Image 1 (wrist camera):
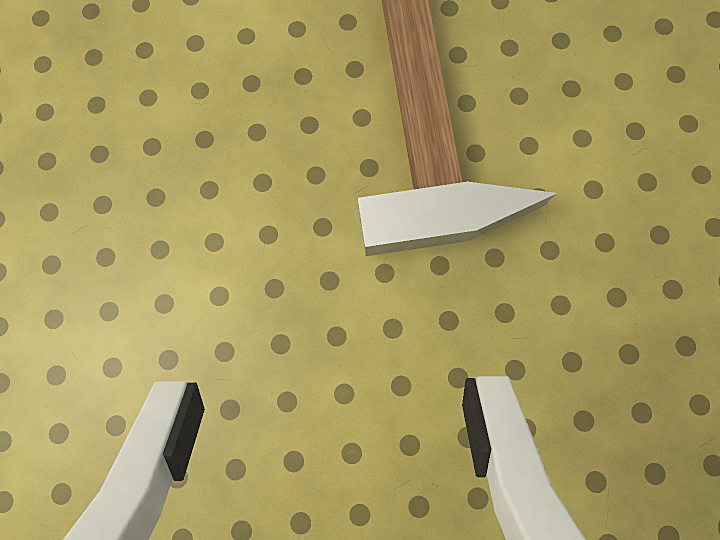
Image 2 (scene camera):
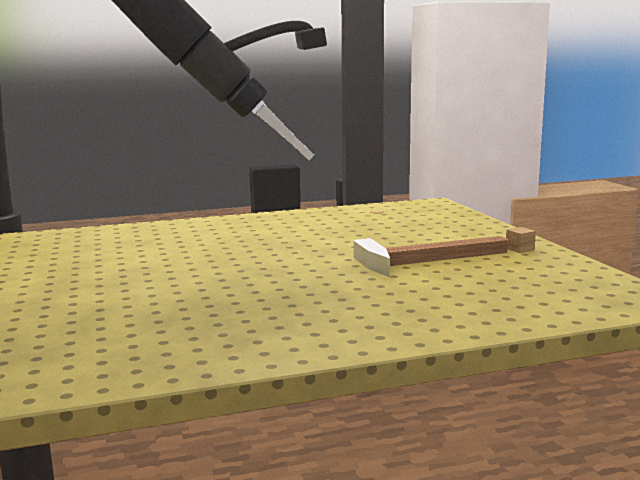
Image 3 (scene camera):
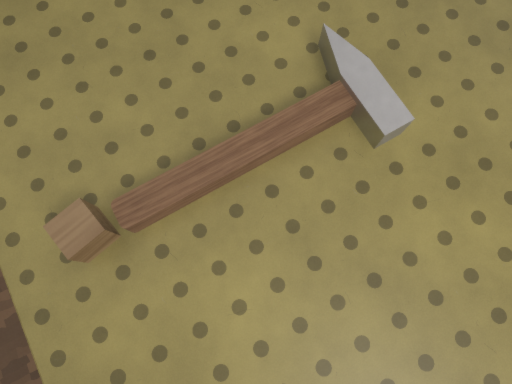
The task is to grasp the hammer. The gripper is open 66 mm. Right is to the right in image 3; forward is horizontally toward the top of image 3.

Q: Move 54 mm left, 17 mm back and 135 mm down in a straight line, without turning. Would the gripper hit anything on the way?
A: No.
